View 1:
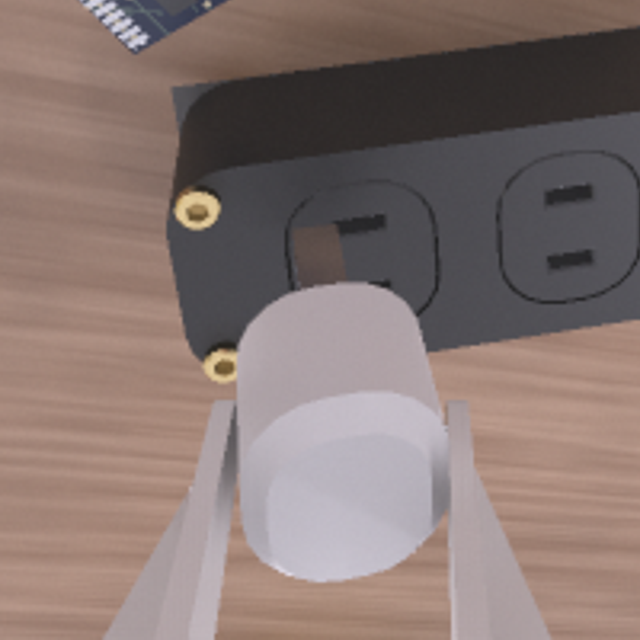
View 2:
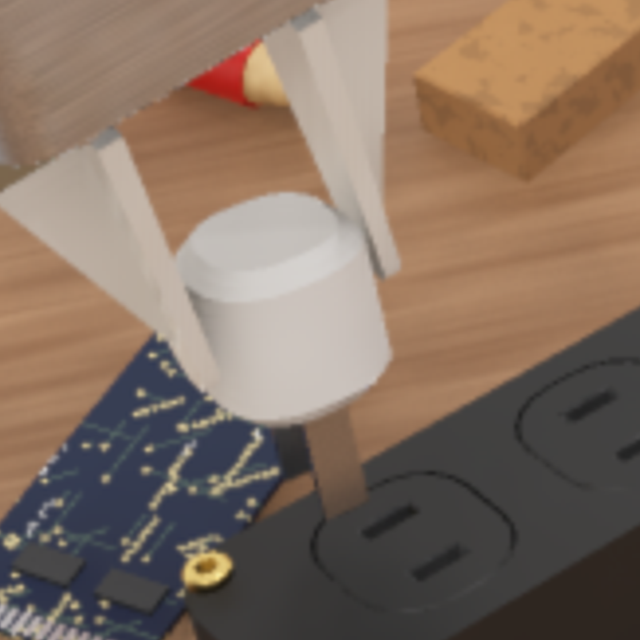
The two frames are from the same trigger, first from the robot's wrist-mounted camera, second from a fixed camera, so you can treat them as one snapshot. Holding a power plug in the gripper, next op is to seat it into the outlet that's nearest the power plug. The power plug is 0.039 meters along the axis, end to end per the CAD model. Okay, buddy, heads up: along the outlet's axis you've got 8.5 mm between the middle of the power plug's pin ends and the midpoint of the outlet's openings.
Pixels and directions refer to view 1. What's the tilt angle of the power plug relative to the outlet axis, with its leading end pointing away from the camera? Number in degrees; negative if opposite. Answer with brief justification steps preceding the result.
Leading end at (316, 267)
30 mm back along its center line: (340, 437)
If it were straight, that would be at (325, 453)
The difference has a component of 12.7 px towards the camera
At about 6.43 px/mm, that's 12.7 / 6.43 = 2.0 mm
Its back end leans asin(2.0 / 30) = 4° that way, so its leading end points away from the camera
Answer: 4

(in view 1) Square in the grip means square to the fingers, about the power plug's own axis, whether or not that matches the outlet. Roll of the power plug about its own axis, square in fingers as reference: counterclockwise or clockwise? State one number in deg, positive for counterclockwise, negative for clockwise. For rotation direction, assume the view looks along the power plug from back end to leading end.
1

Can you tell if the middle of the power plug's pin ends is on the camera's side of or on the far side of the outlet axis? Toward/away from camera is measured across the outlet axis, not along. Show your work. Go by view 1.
View 1: leading end at (316, 267), outlet at (363, 259)
View 2: leading end at (326, 491), outlet at (412, 540)
Let g be the gap along the axis, d the offset away from view 1's camera, and s the offset to the right in view 1
s ≈ -7.1 mm
In view 1 it looks 0.1 mm out along the axis: 0.67 g + 0.75 d + 0.02 s = 0.1
In view 2 it looks 9.5 mm out along the axis: 0.8 g - 0.56 d + 0.21 s = 9.5
Solving: g = 8.6 mm, d = -7.4 mm
Answer: camera's side

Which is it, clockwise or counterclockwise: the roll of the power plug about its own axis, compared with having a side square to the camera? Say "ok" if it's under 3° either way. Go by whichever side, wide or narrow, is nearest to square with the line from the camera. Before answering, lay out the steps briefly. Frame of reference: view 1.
Across its leading end, its midline runs from (294, 270) to (337, 264)
Square to the camera, that would run from (294, 271) to (337, 262)
So it's rolled about 5° clockwise
Answer: clockwise

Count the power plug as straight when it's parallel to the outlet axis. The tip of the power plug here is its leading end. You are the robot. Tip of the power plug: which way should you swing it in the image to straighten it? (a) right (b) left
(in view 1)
a

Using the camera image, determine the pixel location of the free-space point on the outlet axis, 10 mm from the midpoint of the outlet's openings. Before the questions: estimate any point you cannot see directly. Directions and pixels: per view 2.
(396, 481)

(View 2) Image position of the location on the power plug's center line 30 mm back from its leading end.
(278, 295)

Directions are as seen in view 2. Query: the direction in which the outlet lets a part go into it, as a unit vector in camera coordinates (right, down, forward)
[0.19, 0.86, 0.47]

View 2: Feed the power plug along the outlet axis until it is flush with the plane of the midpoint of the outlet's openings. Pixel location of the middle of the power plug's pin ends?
(340, 541)

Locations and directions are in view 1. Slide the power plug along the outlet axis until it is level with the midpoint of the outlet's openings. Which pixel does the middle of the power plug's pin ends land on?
(314, 226)

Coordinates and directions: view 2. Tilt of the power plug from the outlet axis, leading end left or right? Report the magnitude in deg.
left, 2°

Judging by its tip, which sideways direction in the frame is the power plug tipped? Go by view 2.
Left
